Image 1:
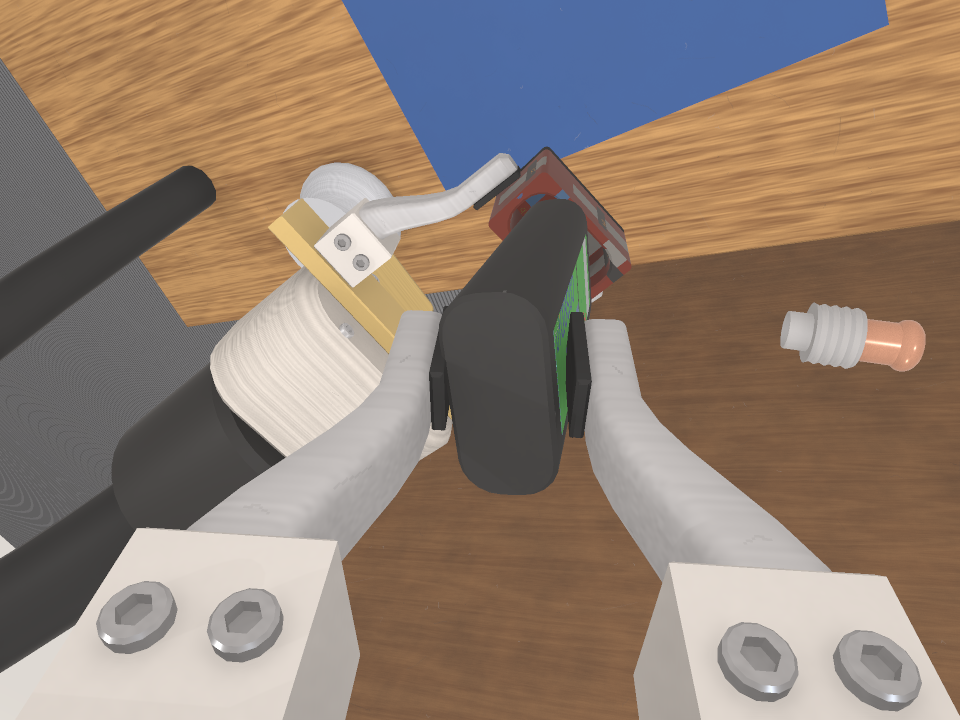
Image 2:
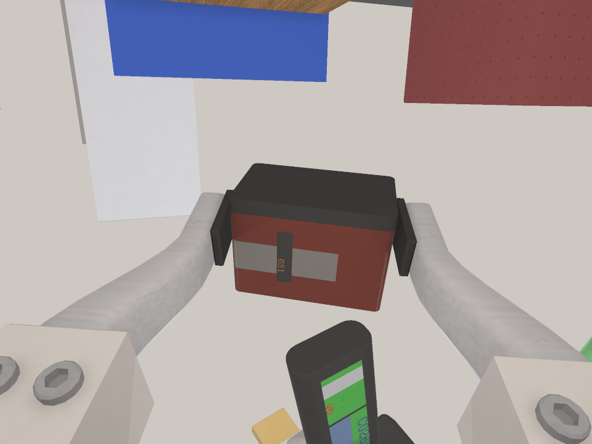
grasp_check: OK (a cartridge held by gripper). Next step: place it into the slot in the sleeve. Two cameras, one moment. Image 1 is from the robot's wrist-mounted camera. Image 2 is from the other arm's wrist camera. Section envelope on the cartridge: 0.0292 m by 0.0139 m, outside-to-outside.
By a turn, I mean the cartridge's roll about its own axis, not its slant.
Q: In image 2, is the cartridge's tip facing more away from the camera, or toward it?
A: toward
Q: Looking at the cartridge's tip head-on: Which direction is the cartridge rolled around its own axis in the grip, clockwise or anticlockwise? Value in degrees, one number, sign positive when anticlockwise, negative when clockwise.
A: -9
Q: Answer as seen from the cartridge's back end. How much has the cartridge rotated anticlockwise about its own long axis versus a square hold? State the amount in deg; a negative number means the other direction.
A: +9
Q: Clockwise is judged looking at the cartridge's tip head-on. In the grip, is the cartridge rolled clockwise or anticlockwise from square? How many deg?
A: clockwise, 9°
